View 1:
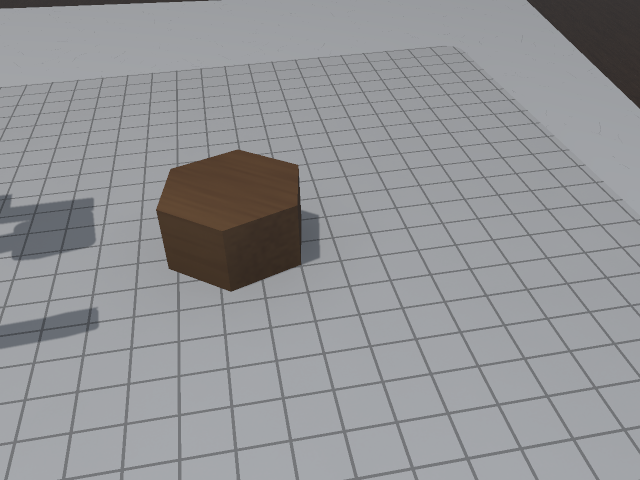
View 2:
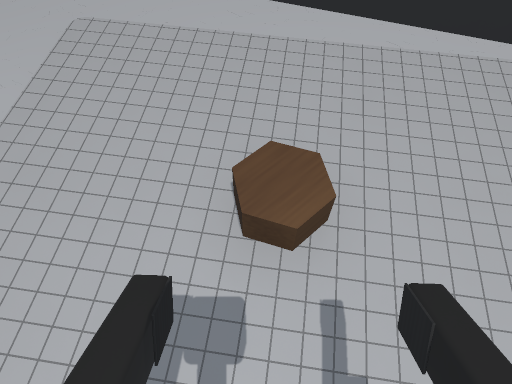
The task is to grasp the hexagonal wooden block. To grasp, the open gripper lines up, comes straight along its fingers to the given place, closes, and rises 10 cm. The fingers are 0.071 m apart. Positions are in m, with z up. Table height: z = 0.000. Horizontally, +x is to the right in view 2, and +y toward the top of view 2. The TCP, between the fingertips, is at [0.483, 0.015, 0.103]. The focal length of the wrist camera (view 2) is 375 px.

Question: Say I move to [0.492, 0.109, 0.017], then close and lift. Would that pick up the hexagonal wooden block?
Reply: Yes

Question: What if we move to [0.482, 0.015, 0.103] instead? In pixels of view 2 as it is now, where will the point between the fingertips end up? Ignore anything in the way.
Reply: [282, 302]
